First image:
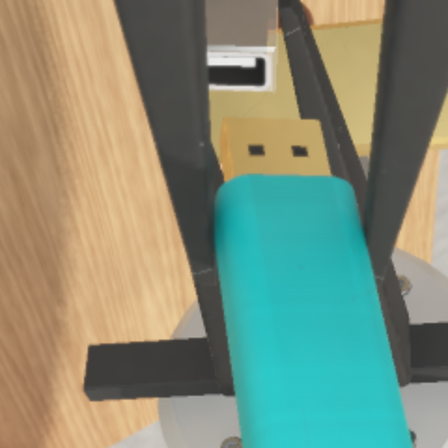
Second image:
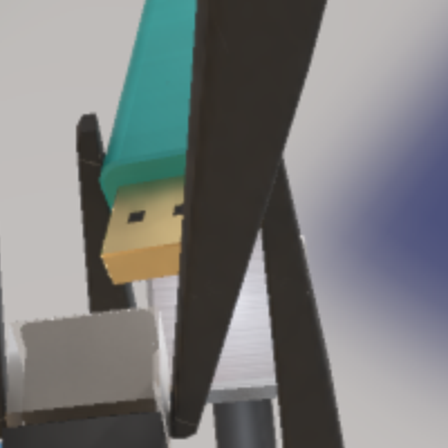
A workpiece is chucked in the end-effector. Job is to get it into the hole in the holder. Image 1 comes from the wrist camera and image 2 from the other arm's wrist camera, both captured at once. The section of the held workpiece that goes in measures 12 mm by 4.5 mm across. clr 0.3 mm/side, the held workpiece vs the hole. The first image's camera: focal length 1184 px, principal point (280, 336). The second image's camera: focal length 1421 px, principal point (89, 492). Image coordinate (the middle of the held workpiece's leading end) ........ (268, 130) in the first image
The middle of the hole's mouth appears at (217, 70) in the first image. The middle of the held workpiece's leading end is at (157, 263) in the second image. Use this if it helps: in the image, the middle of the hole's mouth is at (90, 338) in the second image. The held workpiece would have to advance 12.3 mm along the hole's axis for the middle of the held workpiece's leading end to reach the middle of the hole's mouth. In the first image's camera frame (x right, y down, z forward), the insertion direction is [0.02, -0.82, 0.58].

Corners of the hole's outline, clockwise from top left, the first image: (168, 54), (265, 57), (265, 86), (170, 84)
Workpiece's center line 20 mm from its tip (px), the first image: (291, 256)
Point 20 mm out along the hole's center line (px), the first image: (208, 185)
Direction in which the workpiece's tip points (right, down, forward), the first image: [-0.14, -0.81, 0.57]
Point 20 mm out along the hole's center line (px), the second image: (92, 213)
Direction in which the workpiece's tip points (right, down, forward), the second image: [-0.17, 0.78, -0.61]
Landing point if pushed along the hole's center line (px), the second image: (159, 342)
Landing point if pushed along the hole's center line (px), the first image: (271, 62)
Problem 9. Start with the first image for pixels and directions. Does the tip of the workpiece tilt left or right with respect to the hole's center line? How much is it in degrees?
9 degrees left
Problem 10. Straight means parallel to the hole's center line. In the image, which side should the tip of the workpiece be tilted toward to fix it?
Right
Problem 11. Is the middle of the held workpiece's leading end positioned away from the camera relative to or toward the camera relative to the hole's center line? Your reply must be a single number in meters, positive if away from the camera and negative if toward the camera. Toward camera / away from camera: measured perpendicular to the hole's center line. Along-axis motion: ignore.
-0.0021
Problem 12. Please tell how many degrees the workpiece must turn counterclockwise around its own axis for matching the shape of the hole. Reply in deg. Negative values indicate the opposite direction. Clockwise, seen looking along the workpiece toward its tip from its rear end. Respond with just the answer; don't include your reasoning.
10
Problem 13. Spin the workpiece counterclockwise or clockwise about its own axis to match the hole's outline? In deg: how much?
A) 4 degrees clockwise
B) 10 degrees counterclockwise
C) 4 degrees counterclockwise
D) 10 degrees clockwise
B
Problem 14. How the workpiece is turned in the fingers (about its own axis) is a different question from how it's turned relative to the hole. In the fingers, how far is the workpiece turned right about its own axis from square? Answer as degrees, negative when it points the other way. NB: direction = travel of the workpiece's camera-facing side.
10
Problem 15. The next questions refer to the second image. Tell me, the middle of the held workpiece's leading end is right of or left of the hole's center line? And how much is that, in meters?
0.0072 m right
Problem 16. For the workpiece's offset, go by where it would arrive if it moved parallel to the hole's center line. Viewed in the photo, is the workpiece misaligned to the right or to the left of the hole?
Right
